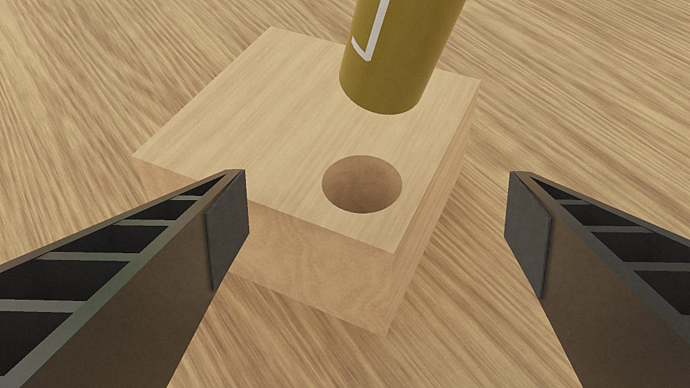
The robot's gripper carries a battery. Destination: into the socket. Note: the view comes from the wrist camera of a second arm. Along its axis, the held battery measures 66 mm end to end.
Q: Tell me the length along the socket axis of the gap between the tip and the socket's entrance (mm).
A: 28

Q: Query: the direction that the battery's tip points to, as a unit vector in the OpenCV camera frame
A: [-0.18, 0.51, 0.84]

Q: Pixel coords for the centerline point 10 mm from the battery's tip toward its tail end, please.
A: (393, 47)

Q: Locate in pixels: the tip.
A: (380, 82)

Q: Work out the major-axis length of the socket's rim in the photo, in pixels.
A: 81

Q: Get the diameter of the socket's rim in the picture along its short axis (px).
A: 58

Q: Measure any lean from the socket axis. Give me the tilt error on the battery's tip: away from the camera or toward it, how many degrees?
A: Away from the camera, 10.7°

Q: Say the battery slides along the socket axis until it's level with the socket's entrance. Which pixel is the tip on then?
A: (375, 173)

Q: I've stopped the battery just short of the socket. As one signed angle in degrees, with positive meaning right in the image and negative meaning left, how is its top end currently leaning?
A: 11.5°

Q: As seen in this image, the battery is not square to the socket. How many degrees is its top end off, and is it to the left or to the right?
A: 11.5 degrees, to the right

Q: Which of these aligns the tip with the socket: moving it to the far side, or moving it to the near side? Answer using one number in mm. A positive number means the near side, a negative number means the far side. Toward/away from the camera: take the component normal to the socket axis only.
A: 3

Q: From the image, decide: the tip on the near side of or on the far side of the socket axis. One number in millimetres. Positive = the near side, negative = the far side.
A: -3

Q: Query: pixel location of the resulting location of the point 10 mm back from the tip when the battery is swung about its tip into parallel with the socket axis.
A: (383, 40)

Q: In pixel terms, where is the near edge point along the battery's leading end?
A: (377, 115)
